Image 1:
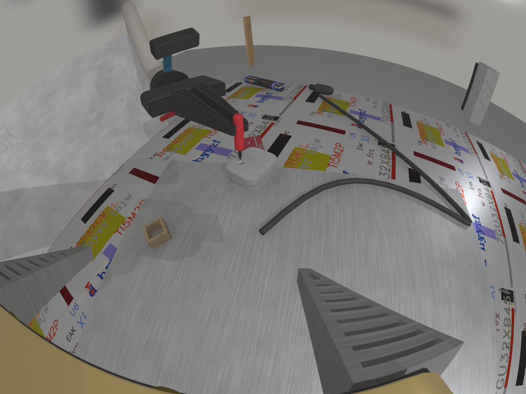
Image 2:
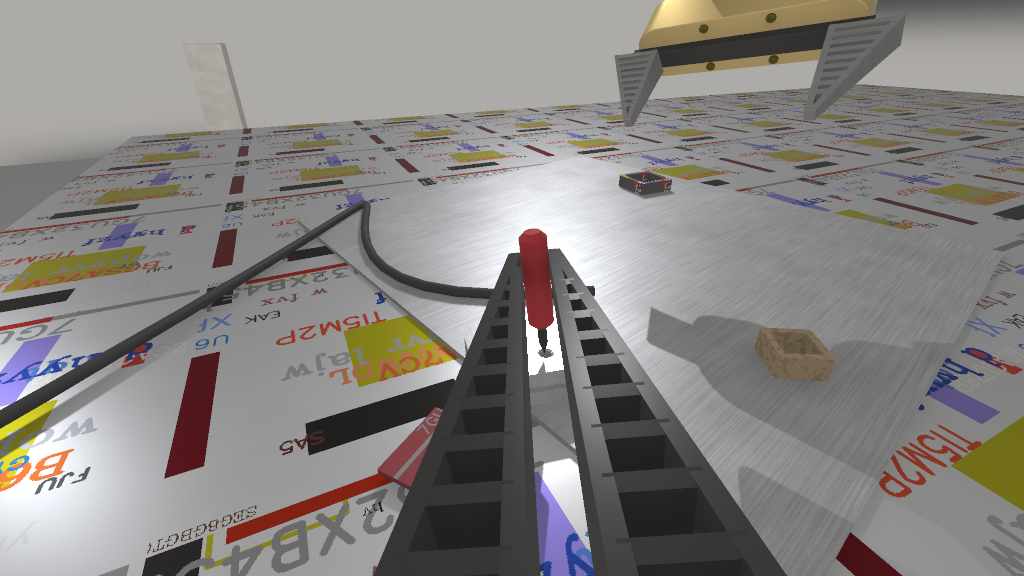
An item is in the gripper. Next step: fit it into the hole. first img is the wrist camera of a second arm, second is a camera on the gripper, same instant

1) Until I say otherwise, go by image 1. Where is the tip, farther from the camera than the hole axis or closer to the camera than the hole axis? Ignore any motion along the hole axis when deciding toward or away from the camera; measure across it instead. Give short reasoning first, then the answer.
Image 1: tip at (240, 160), hole at (241, 162)
Image 2: tip at (544, 352), hole at (545, 352)
Let g be the gap along the axis, d the offset away from image 1's camera, and s the offset to the right in image 1
s ≈ -0.3 mm
In image 1 it looks 2.7 mm out along the axis: 0.78 g + 0.63 d = 2.7
In image 2 it looks 0.1 mm out along the axis: 0.8 g - 0.56 d + 0.23 s = 0.1
Solving: g = 1.7 mm, d = 2.2 mm
=> Farther

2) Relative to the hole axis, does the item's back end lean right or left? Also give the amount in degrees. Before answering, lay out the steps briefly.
Tip at (240, 160)
50 mm back along its center line: (237, 115)
If it were straight, that would be at (232, 117)
The difference has a component of 5.6 px right
At about 1.13 px/mm, that's 5.6 / 1.13 = 5.0 mm
Its back end leans asin(5.0 / 50) = 6° that way, so its tip points left
=> Right, 6 degrees

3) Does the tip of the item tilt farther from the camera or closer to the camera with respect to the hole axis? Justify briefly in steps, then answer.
If it were straight, the item would be seen about 52° from end-on
It's seen about 55° from end-on
Its back end leans 55 - 52 = 3° farther from the camera, so its tip points closer to the camera
=> Closer

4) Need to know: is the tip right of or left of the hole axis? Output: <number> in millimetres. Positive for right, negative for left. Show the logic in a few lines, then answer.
Tip at (240, 160), hole at (241, 162)
Gap along the axis ≈ 1.8 mm
Pushed straight in, it lands at (240, 161)
Its miss has a component of 0.3 px left
Scale that way ≈ 0.98 px/mm
Offset = 0.3 / 0.98 = 0.3 mm
=> -0.3
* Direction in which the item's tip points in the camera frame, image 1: [-0.02, 0.71, 0.71]
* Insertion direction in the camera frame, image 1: [0.07, 0.65, 0.75]
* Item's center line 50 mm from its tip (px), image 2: (532, 233)
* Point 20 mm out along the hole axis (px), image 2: (547, 309)
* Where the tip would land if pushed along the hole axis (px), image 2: (544, 356)

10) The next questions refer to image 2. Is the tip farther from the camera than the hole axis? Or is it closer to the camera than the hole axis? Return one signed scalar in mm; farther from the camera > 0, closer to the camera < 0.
-2.1

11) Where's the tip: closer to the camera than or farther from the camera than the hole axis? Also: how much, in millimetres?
Closer, 2.1 mm
